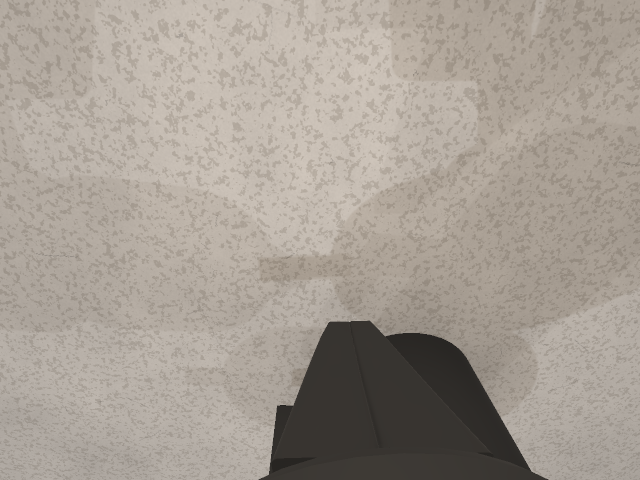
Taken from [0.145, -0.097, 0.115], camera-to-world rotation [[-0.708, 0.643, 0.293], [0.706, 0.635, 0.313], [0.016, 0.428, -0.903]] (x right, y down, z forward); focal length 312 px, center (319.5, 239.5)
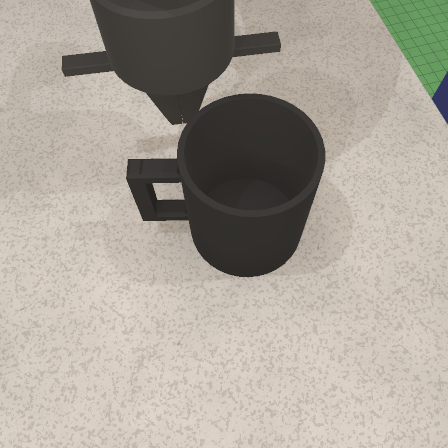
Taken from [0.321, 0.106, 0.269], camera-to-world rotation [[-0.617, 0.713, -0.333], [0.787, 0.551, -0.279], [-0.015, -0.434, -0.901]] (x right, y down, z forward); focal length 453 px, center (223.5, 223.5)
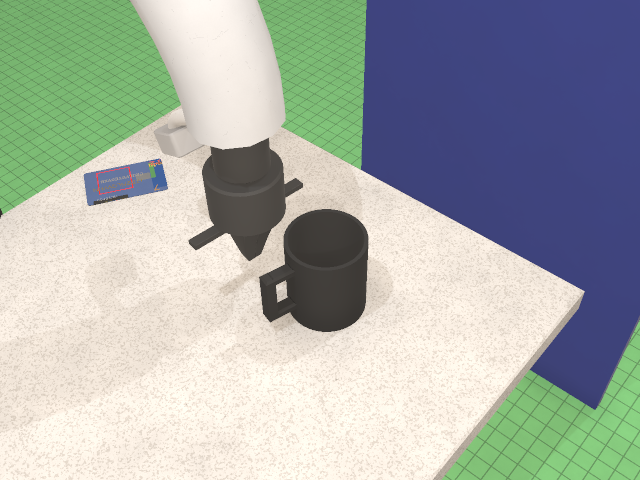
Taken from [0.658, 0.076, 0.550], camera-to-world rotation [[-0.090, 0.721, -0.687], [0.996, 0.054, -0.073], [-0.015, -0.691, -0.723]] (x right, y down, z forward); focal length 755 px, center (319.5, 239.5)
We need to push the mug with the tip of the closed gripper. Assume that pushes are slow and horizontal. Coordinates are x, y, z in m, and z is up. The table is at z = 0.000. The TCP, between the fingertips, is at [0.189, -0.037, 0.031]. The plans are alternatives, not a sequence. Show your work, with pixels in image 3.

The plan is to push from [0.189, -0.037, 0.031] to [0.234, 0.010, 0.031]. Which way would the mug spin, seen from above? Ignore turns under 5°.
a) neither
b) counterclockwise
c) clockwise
Center of mass: [320, 278]
Path: [252, 255] to [297, 295]
Looking along the push, its line passes 0.026 m right of the center of mass.
Pushing on the right turns it counterclockwise.
Answer: b

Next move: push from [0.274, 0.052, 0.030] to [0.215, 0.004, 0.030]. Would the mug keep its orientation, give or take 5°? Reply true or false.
Center of mass: [320, 278]
Path: [340, 335] to [292, 279]
Looking along the push, its line passes 0.019 m left of the center of mass.
Pushing on the left turns it clockwise.
Answer: false

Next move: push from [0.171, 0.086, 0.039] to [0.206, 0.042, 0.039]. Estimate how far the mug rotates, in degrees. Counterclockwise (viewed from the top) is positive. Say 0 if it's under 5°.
Center of mass: [320, 278]
Path: [385, 242] to [335, 268]
The line of the push goes through the center of mass.
That leaves almost no lever to turn it.
Answer: 0

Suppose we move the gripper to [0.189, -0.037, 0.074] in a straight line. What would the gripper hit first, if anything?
Path of the gripper's tip: [252, 255] to [249, 223]
Height above the table: 0.031 m to 0.074 m
Nothing is in the way.
Answer: Nothing

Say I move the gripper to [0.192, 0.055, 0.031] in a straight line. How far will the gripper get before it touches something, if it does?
Path of the gripper's tip: [252, 255] to [351, 263]
Height above the table: 0.031 m to 0.031 m
After 0.016 m, a finger hits the mug at [295, 218].
Answer: About 0.016 m
